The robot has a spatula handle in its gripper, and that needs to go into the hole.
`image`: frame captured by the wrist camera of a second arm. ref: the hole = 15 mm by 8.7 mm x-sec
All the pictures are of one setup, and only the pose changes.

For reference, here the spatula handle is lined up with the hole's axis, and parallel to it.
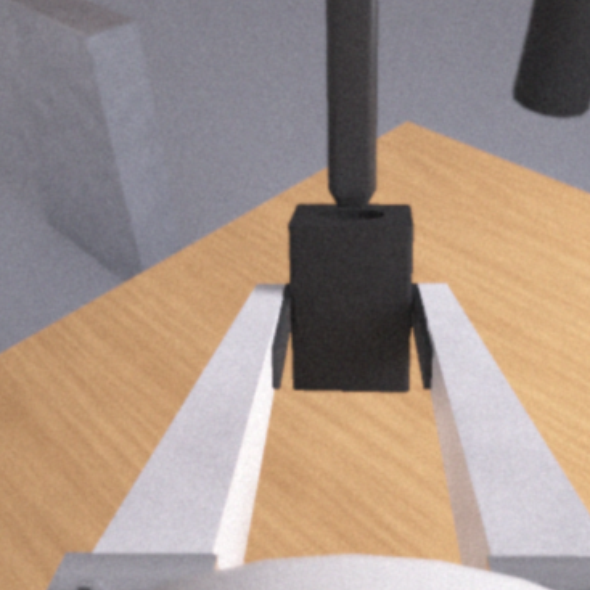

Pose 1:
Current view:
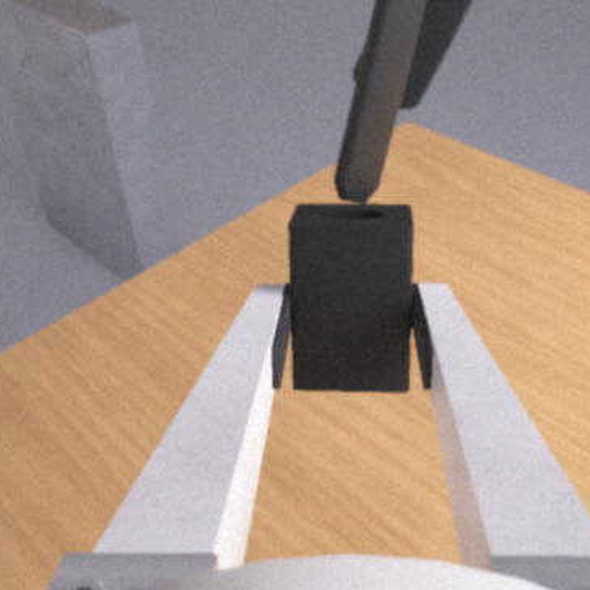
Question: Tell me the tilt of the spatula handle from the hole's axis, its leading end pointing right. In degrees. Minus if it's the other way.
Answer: -13.4
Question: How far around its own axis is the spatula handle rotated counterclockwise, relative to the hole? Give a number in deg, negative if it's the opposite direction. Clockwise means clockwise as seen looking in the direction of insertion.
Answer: 26.0
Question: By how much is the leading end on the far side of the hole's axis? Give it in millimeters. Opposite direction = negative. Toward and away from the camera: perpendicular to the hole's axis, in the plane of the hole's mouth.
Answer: -0.4
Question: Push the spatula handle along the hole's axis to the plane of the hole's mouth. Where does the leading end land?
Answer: x=352, y=214

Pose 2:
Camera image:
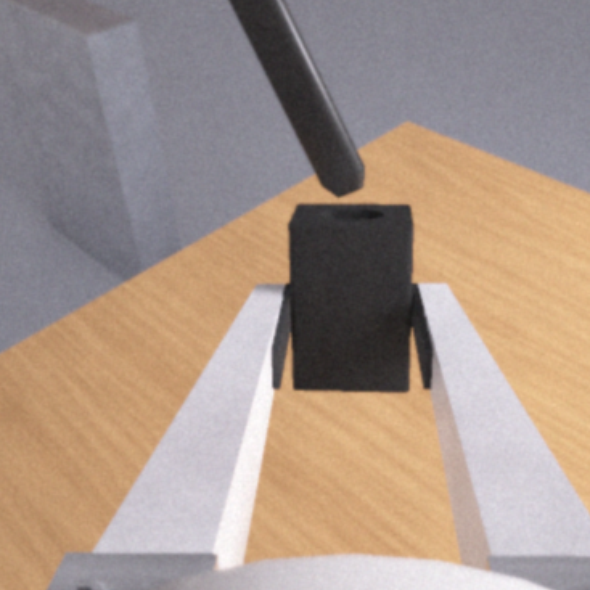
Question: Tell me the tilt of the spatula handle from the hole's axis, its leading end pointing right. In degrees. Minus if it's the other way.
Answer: 25.8
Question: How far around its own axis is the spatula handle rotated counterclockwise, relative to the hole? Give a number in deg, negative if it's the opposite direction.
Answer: -21.0
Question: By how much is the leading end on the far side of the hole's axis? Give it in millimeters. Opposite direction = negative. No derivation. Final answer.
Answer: -6.8
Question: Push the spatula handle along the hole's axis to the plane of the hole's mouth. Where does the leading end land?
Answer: x=350, y=221

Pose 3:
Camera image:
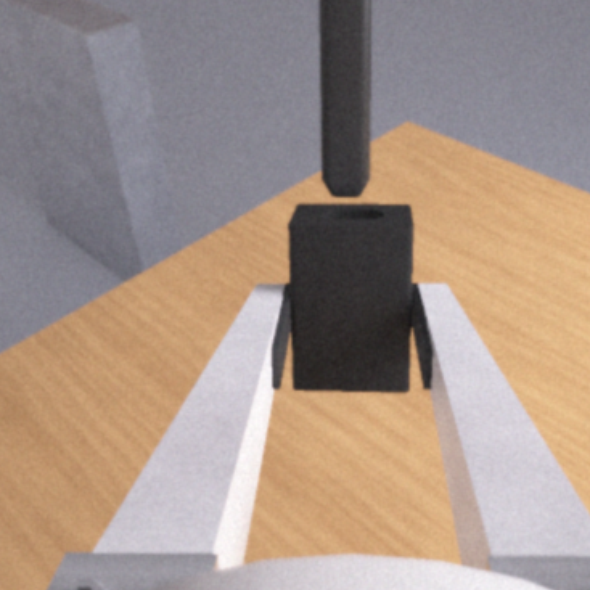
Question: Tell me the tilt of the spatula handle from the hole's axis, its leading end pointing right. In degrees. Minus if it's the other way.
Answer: 0.0
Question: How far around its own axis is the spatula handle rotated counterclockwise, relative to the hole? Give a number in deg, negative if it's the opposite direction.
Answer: 0.0
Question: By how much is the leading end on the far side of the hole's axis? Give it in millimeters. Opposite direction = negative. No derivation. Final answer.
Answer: 1.0
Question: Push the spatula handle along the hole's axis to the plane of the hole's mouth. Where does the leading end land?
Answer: x=345, y=213

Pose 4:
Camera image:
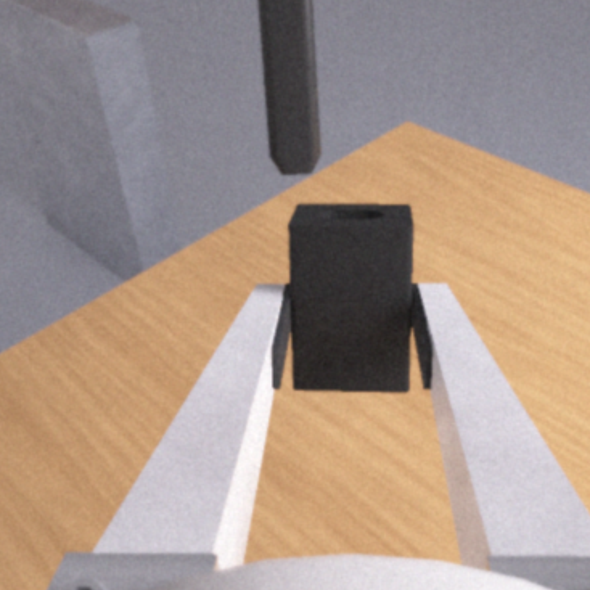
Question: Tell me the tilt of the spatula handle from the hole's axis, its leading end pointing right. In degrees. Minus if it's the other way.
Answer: 2.5
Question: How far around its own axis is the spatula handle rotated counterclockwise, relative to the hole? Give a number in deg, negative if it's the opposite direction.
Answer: 1.6
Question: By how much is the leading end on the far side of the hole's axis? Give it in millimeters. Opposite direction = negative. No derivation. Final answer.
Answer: -8.0
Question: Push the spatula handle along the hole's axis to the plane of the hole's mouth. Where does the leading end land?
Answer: x=297, y=223
